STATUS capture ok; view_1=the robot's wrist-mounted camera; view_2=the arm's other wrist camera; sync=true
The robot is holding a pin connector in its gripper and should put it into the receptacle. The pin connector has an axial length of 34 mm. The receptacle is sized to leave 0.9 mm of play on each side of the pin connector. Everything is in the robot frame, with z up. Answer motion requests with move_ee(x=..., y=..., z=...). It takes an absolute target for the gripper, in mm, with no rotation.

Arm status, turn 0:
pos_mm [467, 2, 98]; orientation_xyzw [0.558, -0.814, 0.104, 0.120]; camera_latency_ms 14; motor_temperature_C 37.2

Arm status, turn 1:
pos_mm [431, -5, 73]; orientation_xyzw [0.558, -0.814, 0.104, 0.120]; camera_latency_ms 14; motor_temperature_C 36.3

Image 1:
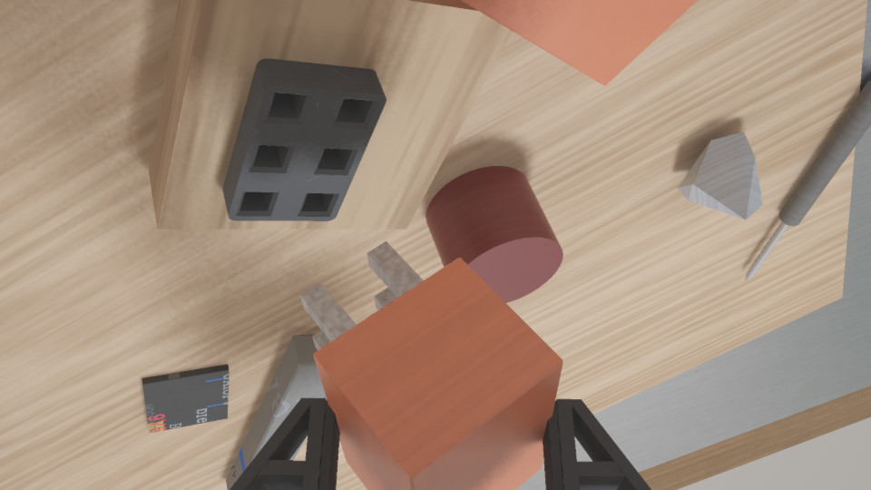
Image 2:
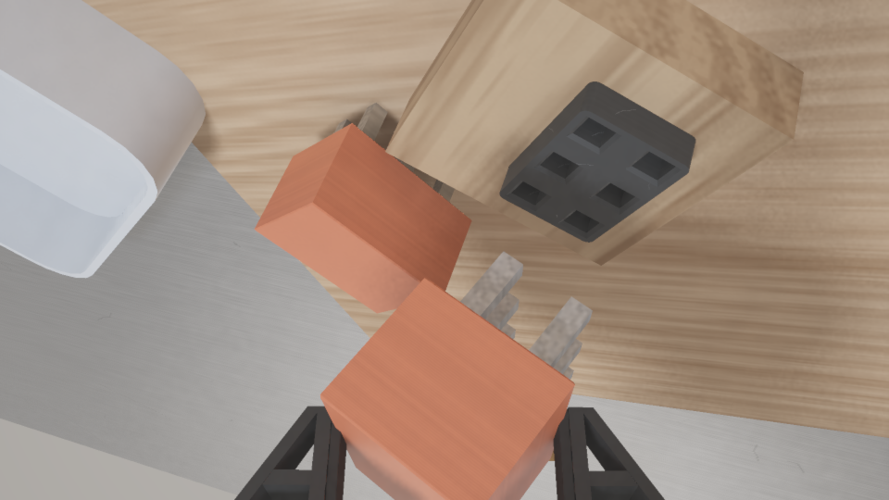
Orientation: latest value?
[0.558, -0.814, 0.104, 0.120]

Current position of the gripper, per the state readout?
[431, -5, 73]

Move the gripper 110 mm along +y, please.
move_ee(x=431, y=105, z=73)

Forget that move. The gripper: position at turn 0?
[467, 2, 98]

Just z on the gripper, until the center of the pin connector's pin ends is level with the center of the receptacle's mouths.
move_ee(x=431, y=-5, z=42)
